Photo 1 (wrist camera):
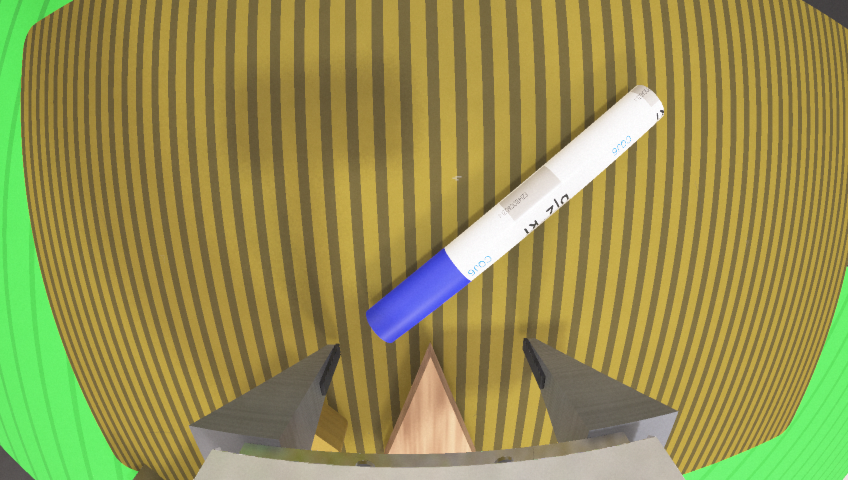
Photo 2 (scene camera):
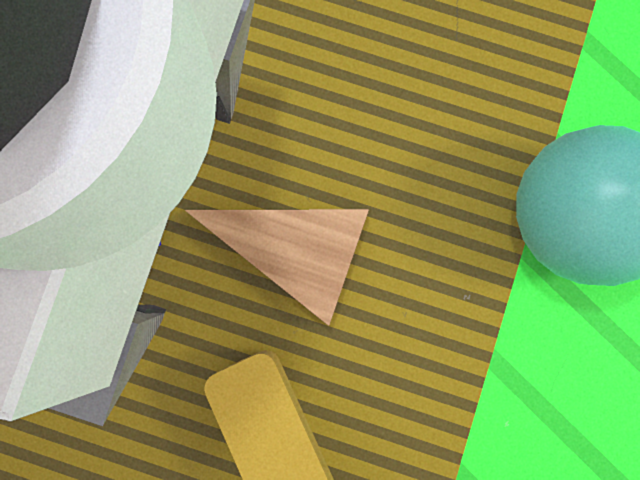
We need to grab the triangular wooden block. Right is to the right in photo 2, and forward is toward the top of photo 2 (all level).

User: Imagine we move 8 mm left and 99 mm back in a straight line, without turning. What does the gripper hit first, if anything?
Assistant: The triangular wooden block
